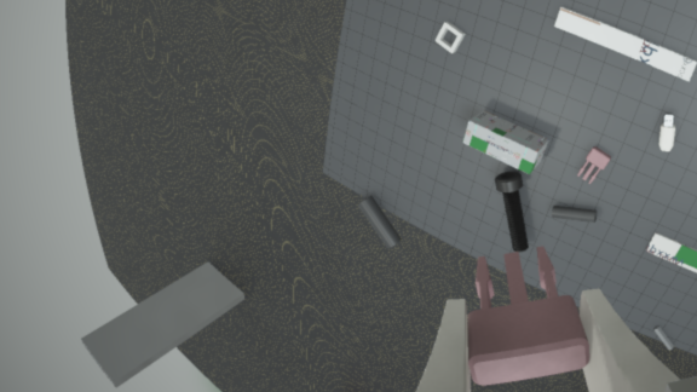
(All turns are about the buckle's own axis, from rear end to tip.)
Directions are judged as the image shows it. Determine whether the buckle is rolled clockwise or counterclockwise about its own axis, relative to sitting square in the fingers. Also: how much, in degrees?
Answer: 7° counterclockwise
